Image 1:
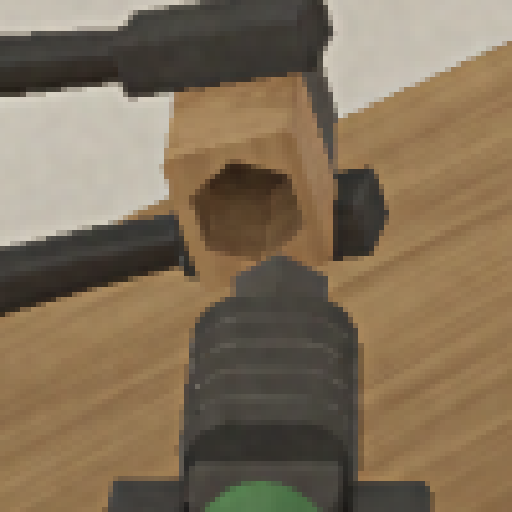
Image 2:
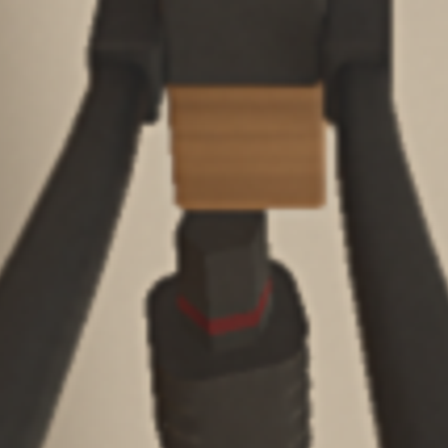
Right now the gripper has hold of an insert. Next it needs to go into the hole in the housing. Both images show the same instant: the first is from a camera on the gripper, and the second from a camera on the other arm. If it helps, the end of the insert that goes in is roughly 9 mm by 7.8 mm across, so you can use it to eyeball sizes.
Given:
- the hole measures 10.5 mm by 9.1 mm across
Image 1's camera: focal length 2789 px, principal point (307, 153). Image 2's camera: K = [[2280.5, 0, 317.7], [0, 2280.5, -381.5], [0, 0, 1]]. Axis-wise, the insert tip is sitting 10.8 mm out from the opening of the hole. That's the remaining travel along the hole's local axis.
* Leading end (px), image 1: (280, 297)
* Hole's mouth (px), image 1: (247, 212)
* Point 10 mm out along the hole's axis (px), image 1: (242, 265)
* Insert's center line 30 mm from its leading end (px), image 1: (269, 488)
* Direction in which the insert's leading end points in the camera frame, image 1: [0.02, -0.43, 0.90]
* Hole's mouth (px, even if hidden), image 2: (252, 157)
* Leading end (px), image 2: (220, 219)
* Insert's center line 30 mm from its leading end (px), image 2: (232, 422)
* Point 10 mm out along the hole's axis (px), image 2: (255, 233)
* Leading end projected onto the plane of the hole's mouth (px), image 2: (216, 137)
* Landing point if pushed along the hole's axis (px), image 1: (284, 239)

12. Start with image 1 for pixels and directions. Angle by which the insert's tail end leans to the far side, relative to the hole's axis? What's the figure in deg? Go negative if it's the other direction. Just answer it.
0

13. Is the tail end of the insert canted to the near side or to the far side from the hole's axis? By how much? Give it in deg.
0°

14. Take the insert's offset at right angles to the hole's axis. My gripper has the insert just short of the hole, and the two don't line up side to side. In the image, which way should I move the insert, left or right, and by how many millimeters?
Left, 3.4 mm

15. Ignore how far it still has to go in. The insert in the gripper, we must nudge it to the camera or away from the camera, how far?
To the camera, 2.4 mm.

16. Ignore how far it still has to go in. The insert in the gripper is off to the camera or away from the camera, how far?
Away from the camera, 2.4 mm.

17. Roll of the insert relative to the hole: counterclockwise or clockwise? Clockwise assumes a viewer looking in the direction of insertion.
Clockwise

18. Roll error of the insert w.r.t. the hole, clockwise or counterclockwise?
Clockwise
